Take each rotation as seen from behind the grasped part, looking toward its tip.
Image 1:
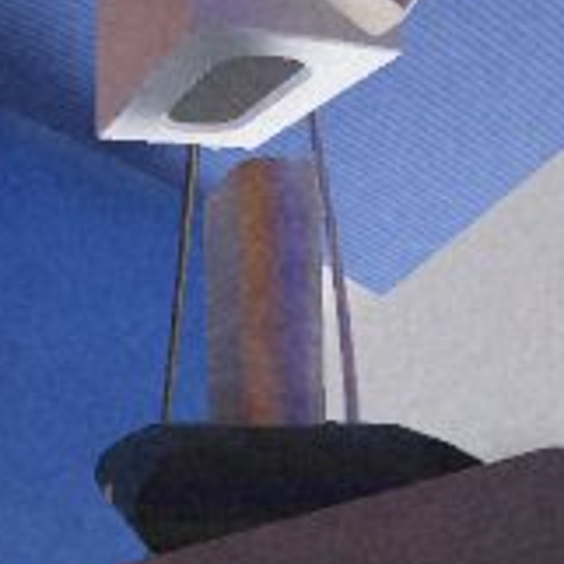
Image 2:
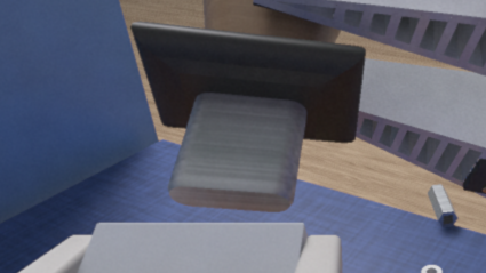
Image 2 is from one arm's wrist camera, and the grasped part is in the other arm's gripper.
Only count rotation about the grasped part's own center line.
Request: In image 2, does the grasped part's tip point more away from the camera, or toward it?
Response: toward
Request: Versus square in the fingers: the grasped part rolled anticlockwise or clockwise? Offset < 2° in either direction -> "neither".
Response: clockwise
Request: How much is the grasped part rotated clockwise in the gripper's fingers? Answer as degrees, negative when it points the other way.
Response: 8.3
